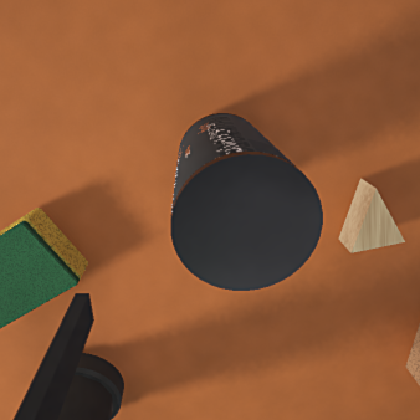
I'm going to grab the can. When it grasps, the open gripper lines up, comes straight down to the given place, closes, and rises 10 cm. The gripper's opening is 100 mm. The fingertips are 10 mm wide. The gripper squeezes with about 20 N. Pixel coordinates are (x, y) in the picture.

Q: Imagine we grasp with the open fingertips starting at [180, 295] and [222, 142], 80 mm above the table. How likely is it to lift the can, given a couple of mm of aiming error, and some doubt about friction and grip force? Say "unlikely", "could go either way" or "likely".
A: unlikely
